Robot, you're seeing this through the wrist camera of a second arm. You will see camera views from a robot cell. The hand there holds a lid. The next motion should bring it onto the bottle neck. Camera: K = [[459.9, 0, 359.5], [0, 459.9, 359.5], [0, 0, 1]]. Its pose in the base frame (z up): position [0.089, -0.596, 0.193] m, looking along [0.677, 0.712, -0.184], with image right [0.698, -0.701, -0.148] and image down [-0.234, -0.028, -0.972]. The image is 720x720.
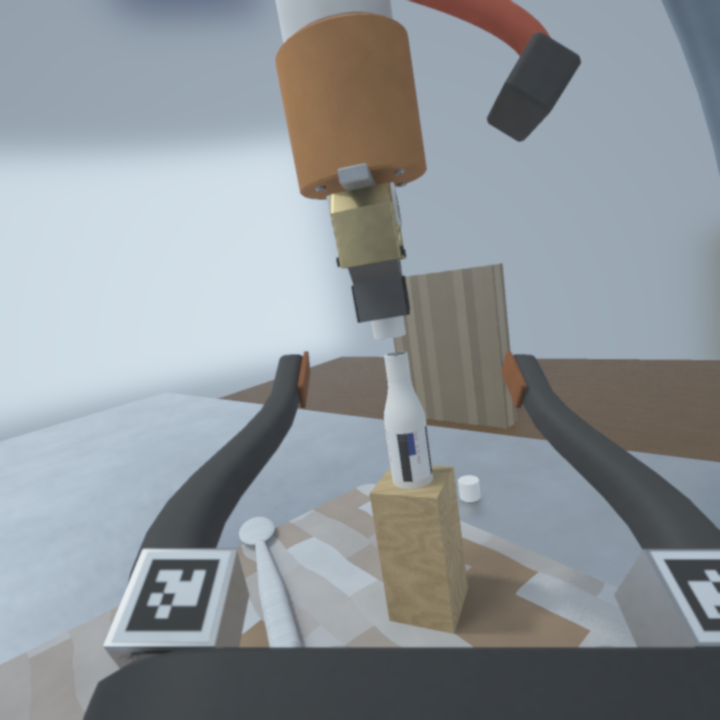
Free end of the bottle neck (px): x=395, y=353
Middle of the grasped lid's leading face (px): x=390, y=336
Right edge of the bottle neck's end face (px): x=407, y=352
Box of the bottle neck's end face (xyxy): [384, 351, 407, 356]
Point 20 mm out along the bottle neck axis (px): x=390, y=316
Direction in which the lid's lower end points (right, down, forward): [0.17, 0.97, 0.18]
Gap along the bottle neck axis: 9.5 mm
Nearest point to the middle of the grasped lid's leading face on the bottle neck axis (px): x=393, y=336
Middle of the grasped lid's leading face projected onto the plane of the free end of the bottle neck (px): x=392, y=354

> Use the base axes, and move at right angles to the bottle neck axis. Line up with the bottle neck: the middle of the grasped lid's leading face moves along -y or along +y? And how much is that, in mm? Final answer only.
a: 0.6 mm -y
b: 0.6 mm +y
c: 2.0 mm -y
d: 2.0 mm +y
c

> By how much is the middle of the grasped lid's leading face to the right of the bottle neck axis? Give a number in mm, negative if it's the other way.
-1.7

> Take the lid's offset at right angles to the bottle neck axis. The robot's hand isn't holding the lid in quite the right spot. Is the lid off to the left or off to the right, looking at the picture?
It's off to the left.

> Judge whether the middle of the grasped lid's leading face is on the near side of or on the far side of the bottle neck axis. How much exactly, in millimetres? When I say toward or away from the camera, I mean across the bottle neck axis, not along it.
Hard to tell from this view: probably between 6.0 mm to the near side and 7.0 mm to the far side. A closer look or another angle would help.

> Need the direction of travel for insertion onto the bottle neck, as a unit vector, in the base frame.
[0.00, 0.00, -1.00]

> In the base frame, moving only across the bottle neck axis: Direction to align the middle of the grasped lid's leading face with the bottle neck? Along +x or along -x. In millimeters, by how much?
+x, 0.3 mm

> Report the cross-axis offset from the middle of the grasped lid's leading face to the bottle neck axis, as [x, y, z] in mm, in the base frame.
[0.3, -2.0, 0.0]
